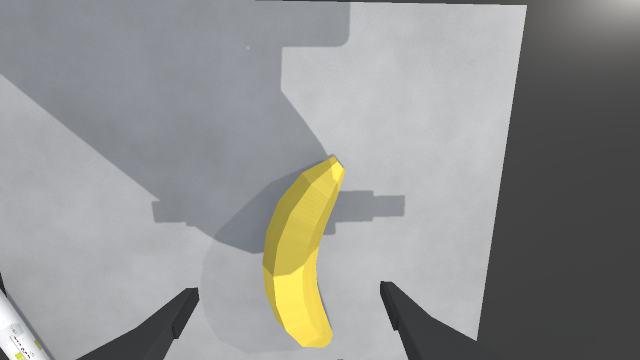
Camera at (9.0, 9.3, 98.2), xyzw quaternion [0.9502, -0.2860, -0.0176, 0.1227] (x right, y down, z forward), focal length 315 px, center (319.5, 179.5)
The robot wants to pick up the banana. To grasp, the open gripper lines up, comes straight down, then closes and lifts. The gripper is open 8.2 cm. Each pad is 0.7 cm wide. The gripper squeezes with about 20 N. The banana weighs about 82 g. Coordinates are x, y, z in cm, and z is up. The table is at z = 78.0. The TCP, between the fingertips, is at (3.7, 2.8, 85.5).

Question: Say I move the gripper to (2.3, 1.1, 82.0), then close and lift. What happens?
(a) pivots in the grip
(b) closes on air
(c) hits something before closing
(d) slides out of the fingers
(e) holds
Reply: b
